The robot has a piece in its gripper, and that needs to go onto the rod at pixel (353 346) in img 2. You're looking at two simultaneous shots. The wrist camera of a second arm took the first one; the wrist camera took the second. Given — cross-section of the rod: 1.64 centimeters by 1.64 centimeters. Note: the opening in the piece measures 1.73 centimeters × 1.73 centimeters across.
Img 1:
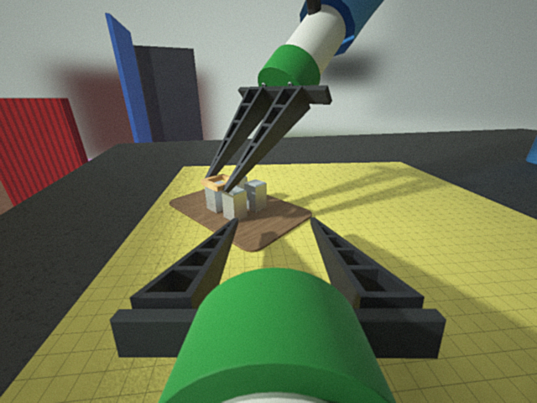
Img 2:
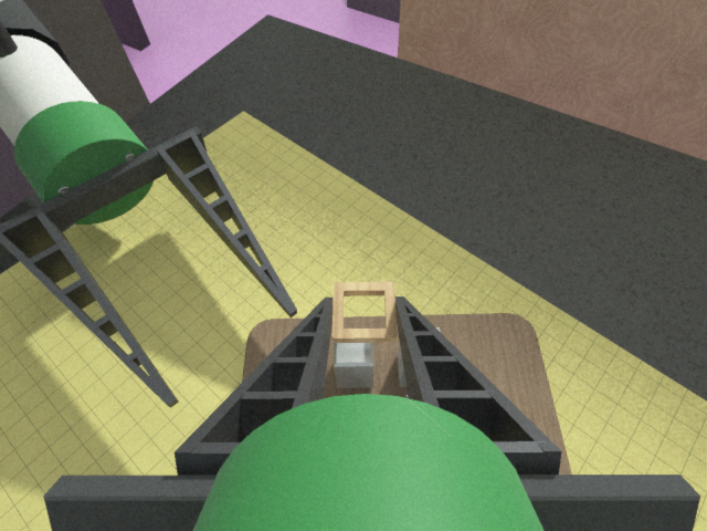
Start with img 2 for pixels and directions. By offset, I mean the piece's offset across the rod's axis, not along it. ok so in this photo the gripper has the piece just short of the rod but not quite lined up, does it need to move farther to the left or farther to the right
farther to the left

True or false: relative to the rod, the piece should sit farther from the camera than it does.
False
